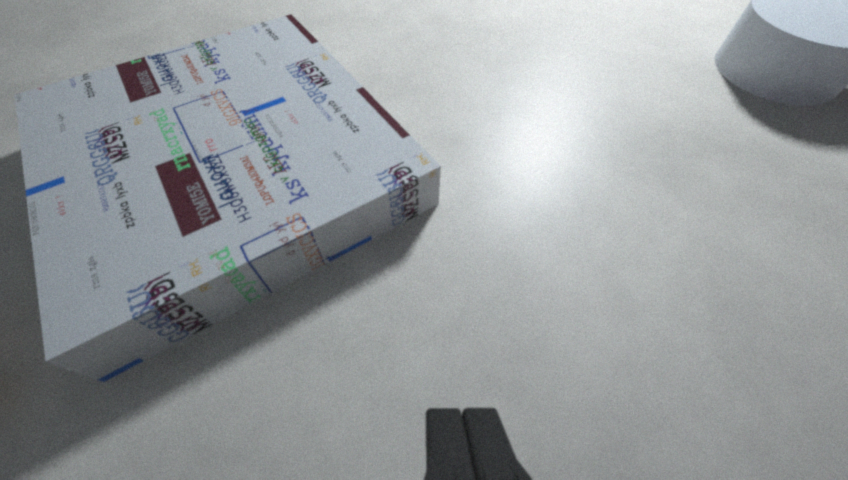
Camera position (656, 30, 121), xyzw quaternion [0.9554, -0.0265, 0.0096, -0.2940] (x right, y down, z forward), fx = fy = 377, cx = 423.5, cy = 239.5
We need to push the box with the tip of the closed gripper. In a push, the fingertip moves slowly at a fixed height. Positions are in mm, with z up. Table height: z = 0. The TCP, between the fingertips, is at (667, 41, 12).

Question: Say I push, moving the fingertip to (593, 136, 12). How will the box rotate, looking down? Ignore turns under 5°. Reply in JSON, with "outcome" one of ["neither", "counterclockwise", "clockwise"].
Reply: {"outcome": "neither"}

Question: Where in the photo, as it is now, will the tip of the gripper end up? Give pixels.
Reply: (246, 179)

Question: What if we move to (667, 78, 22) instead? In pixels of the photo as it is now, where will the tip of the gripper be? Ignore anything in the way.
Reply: (450, 292)

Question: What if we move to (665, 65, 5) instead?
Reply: (445, 357)

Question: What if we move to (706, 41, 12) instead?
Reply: (612, 430)

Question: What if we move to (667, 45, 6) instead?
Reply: (458, 428)
